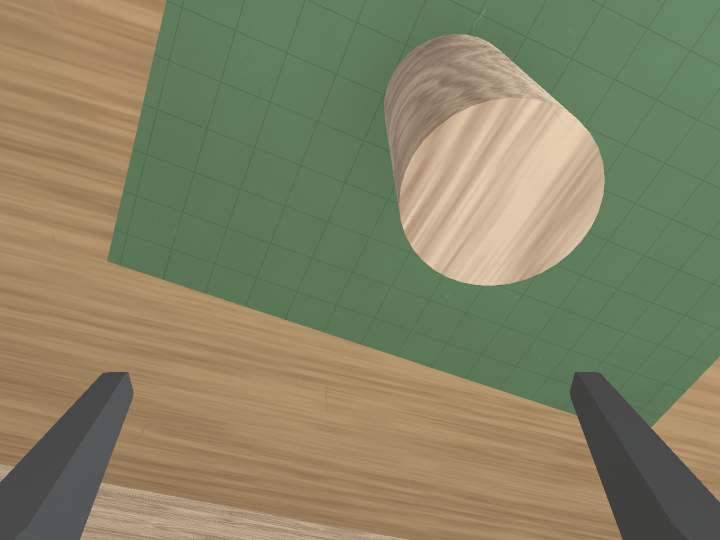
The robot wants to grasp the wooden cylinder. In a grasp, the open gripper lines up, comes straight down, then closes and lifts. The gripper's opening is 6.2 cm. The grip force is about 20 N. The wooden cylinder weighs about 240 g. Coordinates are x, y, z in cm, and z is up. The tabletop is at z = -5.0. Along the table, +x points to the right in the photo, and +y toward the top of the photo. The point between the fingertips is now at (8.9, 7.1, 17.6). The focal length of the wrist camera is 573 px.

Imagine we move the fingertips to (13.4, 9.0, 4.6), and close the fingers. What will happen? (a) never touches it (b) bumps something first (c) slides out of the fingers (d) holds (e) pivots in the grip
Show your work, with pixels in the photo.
Open fingertips: (396, 55) and (591, 56)
Their height above the table: 9.6 cm
Way in: clear.
Between the pads: nothing. They close 0.6 cm to the side of it.
Answer: a

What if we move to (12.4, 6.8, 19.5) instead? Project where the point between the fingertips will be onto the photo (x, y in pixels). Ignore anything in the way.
(662, 514)

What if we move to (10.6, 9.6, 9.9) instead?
(428, 73)

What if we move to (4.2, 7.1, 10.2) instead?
(166, 178)

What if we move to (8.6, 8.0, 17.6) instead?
(334, 331)
